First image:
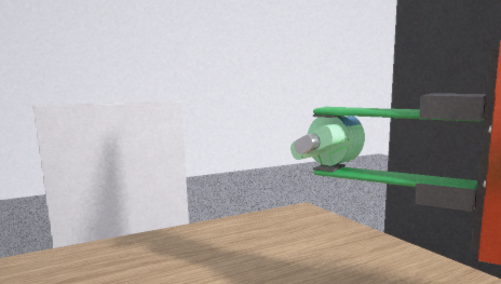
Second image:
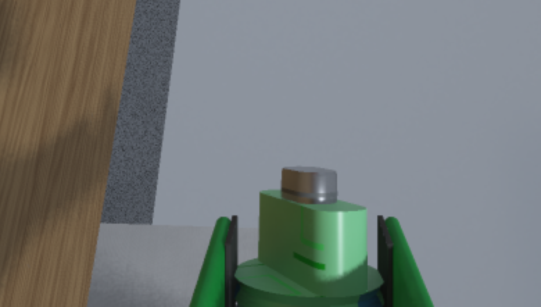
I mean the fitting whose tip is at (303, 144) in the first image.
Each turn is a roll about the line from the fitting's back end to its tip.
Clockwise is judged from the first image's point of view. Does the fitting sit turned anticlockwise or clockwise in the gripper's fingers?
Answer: anticlockwise
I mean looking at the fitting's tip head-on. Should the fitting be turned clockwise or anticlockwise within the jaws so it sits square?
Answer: clockwise
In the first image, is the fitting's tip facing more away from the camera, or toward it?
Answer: toward
